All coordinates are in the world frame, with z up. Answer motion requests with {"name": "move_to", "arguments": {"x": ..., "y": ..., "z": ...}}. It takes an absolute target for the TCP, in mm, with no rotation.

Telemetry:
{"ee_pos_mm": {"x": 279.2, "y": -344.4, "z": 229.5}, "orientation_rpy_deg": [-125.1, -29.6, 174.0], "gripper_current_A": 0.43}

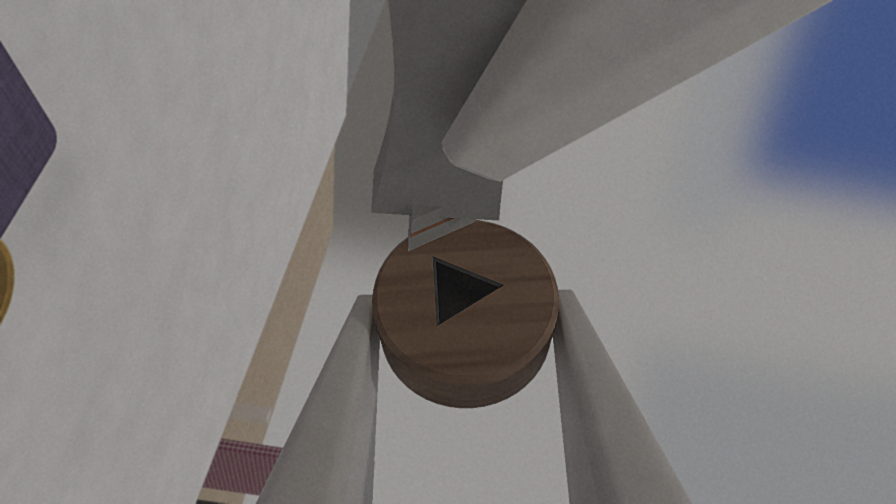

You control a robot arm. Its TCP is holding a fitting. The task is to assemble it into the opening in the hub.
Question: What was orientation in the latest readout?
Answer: [-125.1, -29.6, 174.0]
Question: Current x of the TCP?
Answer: 279.2
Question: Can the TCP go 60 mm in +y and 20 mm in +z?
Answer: {"name": "move_to", "arguments": {"x": 279.2, "y": -284.4, "z": 249.5}}
